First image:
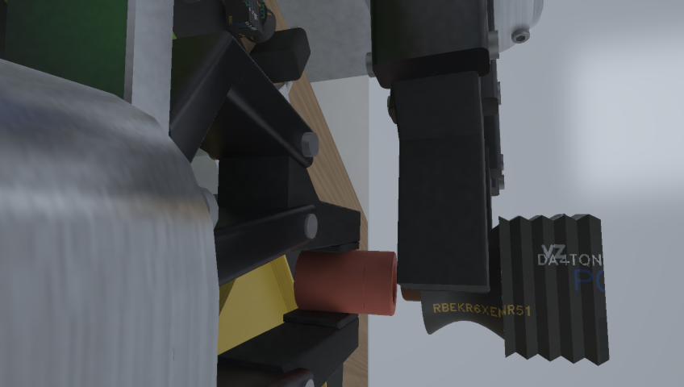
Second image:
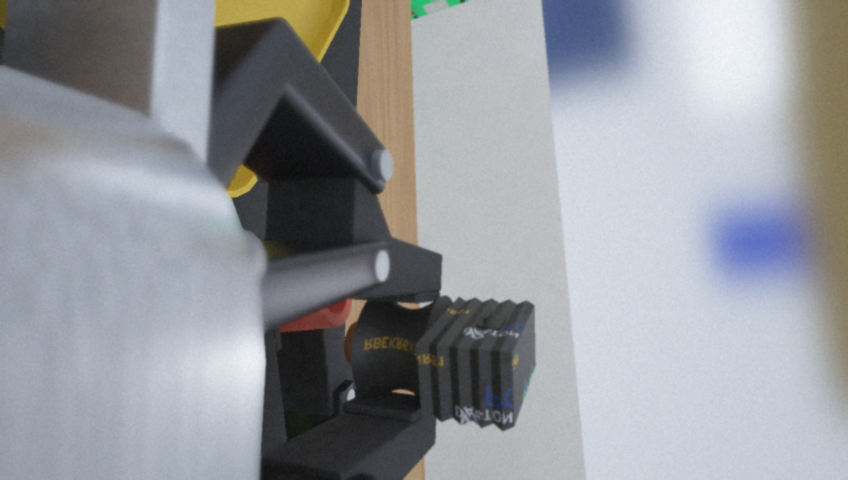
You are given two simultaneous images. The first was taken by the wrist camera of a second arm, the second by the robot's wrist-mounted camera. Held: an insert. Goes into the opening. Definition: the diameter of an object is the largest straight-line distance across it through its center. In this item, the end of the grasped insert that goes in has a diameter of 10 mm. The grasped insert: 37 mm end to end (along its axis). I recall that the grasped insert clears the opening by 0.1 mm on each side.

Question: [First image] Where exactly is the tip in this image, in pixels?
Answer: [404, 278]
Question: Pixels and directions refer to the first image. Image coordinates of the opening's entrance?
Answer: [394, 283]
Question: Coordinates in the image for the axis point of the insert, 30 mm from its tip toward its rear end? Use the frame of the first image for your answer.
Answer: [553, 281]
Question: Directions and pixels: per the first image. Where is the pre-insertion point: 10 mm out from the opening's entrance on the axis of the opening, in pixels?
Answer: [435, 285]
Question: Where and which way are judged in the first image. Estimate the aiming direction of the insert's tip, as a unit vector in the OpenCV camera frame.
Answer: [-0.93, 0.05, 0.36]
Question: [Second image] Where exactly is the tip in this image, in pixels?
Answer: [354, 343]
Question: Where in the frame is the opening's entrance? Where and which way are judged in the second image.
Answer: [335, 291]
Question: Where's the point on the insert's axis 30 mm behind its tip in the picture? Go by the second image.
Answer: [488, 356]
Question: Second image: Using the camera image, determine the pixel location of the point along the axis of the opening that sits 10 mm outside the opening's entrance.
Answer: [376, 286]
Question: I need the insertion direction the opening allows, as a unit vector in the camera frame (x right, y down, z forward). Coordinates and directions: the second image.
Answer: [-0.93, 0.13, 0.34]
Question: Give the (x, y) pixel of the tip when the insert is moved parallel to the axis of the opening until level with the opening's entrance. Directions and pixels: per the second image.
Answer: [341, 344]
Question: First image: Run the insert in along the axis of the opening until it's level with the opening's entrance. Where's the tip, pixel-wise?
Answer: [389, 277]
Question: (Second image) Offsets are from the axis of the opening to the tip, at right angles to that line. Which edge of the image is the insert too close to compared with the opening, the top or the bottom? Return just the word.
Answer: bottom
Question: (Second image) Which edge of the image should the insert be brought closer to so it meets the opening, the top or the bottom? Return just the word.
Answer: top
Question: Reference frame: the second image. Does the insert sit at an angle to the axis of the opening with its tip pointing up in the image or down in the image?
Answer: up
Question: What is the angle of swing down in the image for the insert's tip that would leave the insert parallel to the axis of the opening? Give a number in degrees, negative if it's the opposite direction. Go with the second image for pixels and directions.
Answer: 9
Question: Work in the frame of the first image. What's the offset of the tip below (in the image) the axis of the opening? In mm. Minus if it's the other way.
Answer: -1.3
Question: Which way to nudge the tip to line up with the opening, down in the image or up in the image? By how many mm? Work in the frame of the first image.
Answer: down, 1.3 mm
